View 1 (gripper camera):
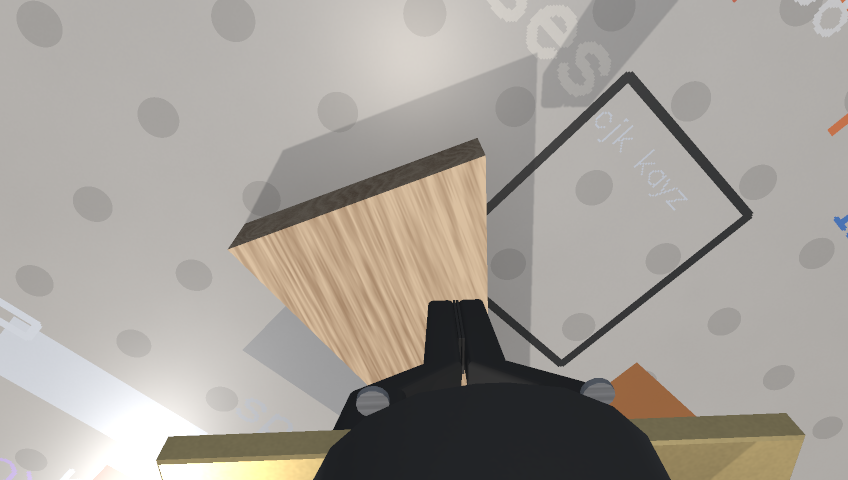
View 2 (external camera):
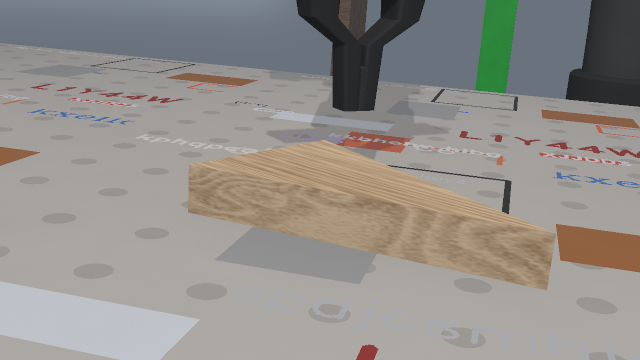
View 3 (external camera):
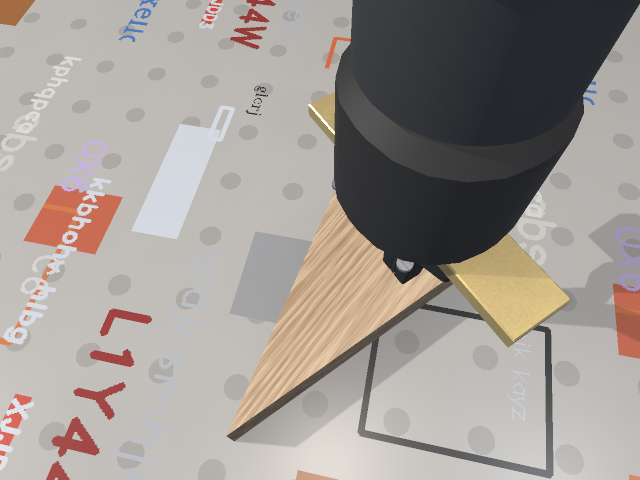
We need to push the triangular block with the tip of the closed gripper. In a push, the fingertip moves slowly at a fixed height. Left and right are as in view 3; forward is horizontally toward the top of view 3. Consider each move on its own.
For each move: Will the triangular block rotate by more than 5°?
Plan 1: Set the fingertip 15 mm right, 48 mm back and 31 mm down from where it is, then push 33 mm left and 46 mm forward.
No
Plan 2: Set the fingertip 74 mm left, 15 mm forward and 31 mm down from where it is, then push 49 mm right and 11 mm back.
No
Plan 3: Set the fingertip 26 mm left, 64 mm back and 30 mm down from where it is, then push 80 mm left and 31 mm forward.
Yes
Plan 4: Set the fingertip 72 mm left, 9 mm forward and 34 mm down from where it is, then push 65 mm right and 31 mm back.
Yes
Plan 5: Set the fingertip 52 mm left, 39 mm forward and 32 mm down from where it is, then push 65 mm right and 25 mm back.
Yes
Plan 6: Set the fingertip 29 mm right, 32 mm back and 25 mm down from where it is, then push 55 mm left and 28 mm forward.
Yes
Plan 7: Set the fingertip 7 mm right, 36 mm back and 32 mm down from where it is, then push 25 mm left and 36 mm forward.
No
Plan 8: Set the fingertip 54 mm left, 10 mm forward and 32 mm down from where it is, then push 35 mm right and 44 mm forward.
Yes
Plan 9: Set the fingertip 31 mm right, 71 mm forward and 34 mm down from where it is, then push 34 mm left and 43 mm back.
No
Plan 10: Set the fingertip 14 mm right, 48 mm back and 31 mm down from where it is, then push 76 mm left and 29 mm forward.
Yes
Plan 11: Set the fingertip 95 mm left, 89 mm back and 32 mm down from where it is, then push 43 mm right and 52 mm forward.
No
